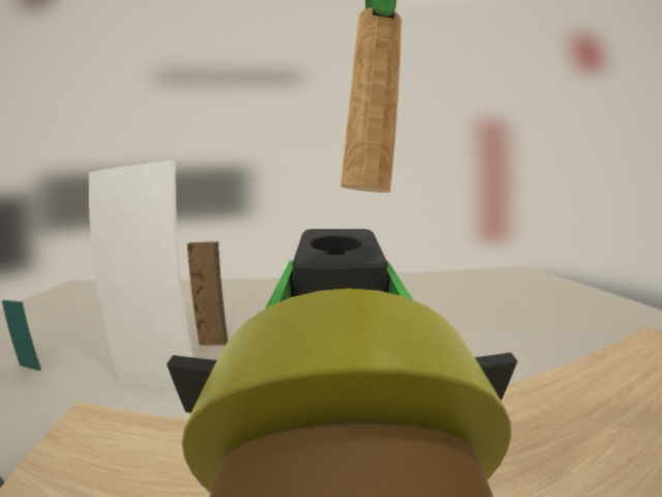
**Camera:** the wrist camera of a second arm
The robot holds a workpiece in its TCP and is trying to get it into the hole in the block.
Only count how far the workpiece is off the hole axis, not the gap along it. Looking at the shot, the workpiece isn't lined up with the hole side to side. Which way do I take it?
Left
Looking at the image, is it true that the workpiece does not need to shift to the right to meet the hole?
Yes
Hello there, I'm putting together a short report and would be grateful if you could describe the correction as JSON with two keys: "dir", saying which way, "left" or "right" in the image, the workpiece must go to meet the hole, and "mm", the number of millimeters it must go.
{"dir": "left", "mm": 17}
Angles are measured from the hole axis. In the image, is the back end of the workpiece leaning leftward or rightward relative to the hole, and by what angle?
Rightward, 5°
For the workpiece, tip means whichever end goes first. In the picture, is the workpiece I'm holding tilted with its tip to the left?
Yes
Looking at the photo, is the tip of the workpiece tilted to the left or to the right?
To the left.
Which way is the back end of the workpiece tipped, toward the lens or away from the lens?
Away from the lens
